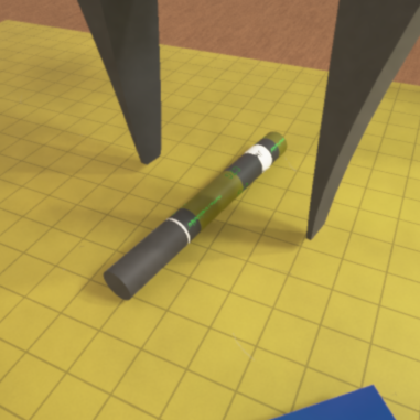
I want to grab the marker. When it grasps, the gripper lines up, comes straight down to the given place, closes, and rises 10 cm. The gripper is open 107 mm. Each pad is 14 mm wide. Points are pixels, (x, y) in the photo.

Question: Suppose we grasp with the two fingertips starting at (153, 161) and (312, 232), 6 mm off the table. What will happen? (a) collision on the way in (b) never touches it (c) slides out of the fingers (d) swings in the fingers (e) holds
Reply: e
